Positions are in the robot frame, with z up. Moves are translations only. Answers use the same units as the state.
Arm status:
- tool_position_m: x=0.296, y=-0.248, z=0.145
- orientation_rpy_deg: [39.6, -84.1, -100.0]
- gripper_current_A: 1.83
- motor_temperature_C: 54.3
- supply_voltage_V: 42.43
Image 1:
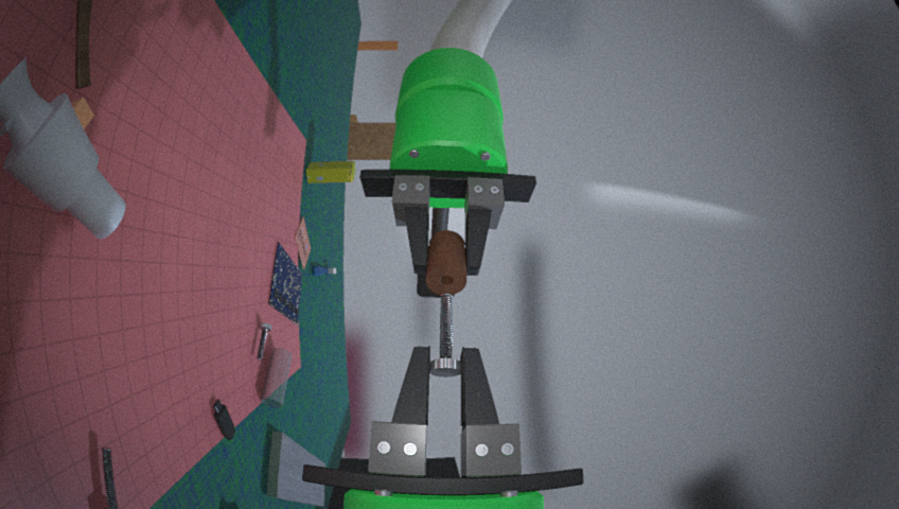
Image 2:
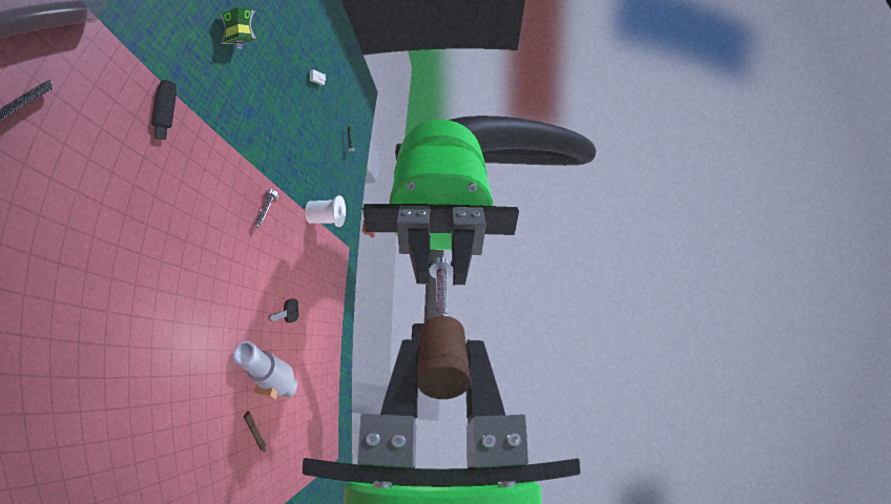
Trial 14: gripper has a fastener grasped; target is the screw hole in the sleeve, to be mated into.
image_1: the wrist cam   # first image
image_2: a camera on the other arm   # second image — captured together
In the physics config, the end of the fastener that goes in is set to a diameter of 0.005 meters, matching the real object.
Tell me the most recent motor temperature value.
54.3 C
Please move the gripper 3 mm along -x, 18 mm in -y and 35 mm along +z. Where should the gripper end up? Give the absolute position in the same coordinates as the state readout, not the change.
x=0.293, y=-0.266, z=0.180
